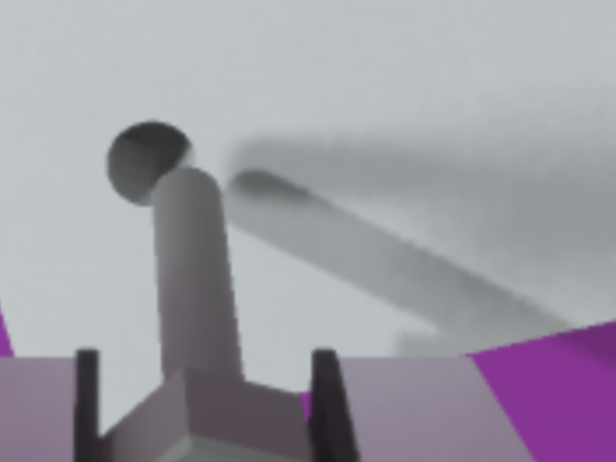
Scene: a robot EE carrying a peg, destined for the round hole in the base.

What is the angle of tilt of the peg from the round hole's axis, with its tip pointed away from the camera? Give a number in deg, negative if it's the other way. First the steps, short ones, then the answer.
If it were straight, the peg would be seen about 21° from end-on
It's seen about 23° from end-on
Its back end leans 23 - 21 = 2° farther from the camera, so its tip points closer to the camera
=> -2
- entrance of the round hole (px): (151, 164)
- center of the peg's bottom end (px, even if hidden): (186, 196)
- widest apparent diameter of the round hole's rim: 92 px
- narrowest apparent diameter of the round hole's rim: 86 px
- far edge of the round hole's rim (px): (154, 207)
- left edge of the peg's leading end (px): (158, 198)
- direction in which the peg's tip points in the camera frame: [0.00, -0.46, 0.89]
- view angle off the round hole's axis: 21°
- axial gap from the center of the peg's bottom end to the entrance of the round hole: 5.2 mm
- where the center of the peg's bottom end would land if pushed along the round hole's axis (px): (184, 168)
